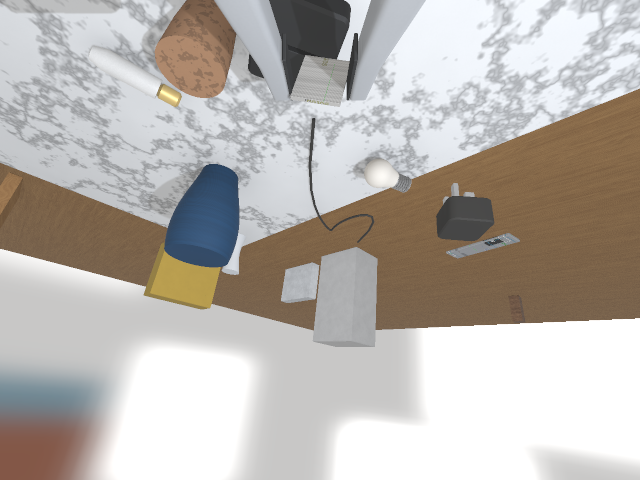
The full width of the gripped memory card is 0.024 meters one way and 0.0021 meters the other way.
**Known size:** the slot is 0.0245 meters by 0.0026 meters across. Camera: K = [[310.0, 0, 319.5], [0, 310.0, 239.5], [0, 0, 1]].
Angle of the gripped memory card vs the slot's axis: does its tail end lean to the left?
yes
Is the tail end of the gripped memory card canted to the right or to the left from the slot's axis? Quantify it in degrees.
left, 6°
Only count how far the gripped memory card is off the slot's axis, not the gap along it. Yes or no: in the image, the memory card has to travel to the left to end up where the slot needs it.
Yes
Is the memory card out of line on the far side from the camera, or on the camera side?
On the camera side, 4.9 mm.
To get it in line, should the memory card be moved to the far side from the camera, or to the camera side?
To the far side from the camera, 4.9 mm.
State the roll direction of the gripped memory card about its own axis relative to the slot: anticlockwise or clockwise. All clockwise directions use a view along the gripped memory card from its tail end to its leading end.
anticlockwise
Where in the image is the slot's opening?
x=303, y=53
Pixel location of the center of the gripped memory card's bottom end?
x=328, y=59
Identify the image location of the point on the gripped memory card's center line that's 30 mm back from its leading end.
x=315, y=98
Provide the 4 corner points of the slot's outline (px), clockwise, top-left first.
x=281, y=42, x=325, y=58, x=324, y=63, x=280, y=47
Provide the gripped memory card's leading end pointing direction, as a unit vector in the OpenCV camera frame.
[0.21, -0.87, 0.44]
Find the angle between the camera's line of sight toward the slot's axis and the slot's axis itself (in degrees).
35°
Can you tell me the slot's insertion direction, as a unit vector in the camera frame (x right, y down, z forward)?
[0.10, -0.90, 0.42]
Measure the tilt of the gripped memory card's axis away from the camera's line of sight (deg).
34°
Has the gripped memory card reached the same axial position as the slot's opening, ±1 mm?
no
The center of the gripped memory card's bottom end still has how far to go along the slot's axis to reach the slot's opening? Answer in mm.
7.8 mm
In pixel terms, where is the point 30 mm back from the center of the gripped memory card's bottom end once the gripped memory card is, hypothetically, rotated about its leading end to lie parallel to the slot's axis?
x=322, y=101
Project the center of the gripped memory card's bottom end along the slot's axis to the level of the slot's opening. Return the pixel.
x=329, y=50
